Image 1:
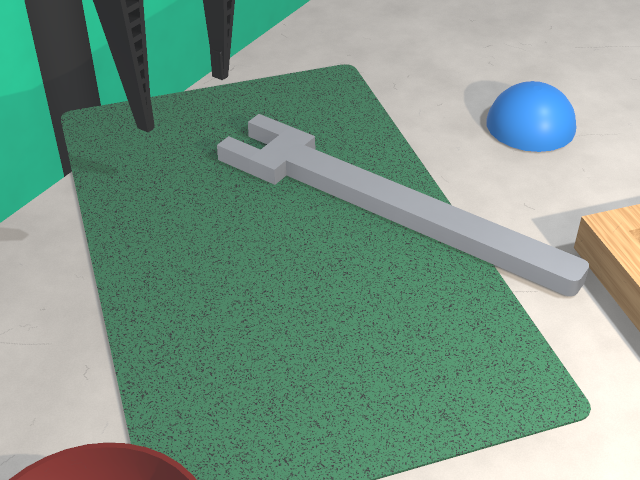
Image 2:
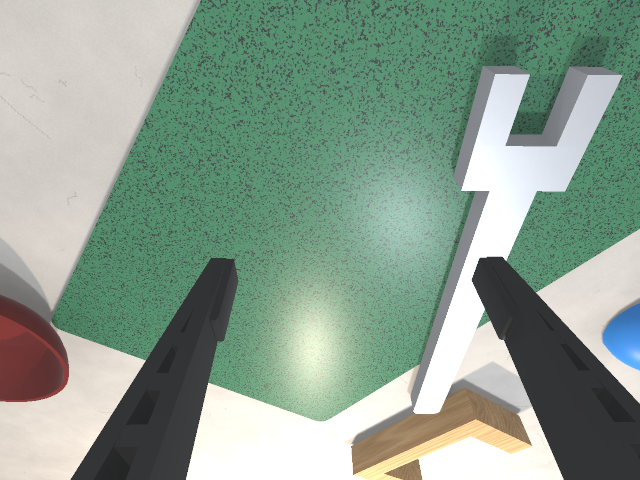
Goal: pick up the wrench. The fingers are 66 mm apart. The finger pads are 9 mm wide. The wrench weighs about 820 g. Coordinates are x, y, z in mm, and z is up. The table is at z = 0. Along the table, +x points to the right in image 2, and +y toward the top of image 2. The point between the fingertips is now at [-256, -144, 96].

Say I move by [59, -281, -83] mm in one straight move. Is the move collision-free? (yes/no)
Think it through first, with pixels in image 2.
Path of the gripper's tip: [355, 269] to [393, 427]
Height above the table: 96 mm to 13 mm
After 276 mm, a finger hits the U-shaped piece at [438, 436].
Answer: no
